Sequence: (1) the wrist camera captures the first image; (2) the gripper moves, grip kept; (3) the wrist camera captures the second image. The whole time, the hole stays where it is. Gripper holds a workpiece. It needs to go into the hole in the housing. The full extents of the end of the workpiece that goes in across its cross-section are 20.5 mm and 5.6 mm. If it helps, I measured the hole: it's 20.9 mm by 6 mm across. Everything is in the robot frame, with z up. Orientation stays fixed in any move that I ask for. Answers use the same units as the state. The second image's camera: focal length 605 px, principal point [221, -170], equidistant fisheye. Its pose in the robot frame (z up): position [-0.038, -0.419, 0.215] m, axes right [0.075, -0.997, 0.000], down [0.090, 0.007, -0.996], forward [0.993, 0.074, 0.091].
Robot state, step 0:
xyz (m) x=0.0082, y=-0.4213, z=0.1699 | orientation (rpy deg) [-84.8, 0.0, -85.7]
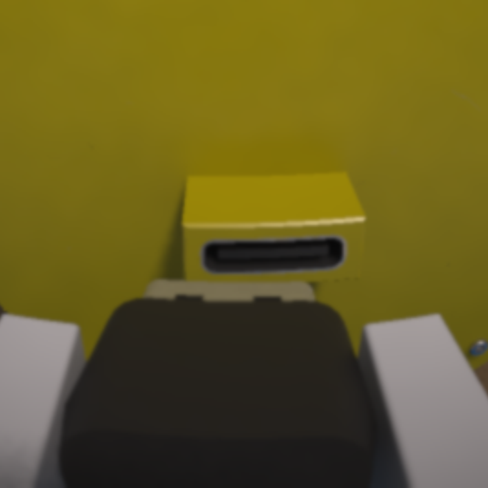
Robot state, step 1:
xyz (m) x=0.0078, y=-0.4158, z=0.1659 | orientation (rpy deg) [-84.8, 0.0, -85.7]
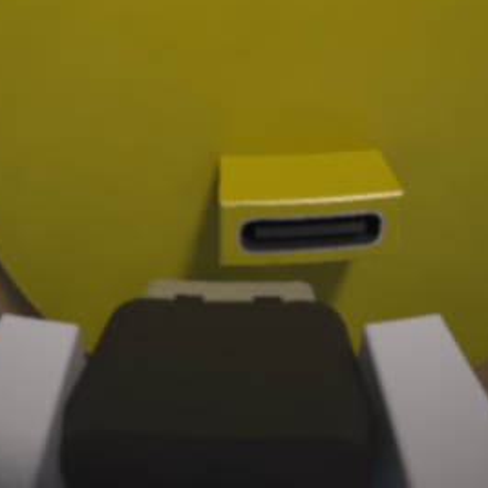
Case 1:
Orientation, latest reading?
[-84.8, 0.0, -85.7]
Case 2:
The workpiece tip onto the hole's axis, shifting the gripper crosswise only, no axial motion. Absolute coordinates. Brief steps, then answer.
Now at x=0.0078, y=-0.4158, z=0.1659
Move by x=0.0009, y=-0.0123, z=0.0002
x: 0.0078 + 0.0009 = 0.0087
y: -0.4158 - 0.0123 = -0.4281
z: 0.1659 + 0.0002 = 0.1661
Answer: x=0.0087, y=-0.4281, z=0.1661
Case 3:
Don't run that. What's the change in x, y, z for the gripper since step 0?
x=-0.0004, y=0.0055, z=-0.0040
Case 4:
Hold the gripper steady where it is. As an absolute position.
x=0.0078, y=-0.4158, z=0.1659
